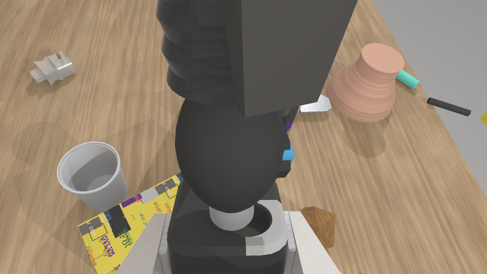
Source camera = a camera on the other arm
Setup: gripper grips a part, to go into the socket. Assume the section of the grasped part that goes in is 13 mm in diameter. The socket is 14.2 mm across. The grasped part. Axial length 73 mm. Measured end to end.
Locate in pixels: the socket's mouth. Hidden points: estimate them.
(246, 217)
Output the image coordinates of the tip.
(231, 212)
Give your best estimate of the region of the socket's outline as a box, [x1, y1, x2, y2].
[222, 202, 270, 235]
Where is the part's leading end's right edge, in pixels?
(252, 213)
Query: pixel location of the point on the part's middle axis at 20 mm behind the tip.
(230, 163)
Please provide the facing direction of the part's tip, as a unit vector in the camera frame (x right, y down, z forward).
[-0.01, 0.78, 0.63]
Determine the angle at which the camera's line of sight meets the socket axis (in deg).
48°
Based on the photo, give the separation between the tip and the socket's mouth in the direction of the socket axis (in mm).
1.5 mm
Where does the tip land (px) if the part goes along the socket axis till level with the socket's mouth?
(231, 216)
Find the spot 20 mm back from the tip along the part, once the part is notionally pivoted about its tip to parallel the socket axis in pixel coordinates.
(232, 154)
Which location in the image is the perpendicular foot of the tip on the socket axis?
(246, 213)
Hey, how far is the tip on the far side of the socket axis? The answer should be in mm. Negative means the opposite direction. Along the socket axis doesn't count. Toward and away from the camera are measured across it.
0.2
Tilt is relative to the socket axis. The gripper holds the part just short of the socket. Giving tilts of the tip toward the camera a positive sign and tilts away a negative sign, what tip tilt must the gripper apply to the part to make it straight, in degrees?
+11°
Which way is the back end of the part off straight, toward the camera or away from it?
Toward the camera, by 11°.
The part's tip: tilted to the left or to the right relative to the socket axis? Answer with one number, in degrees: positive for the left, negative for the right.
0
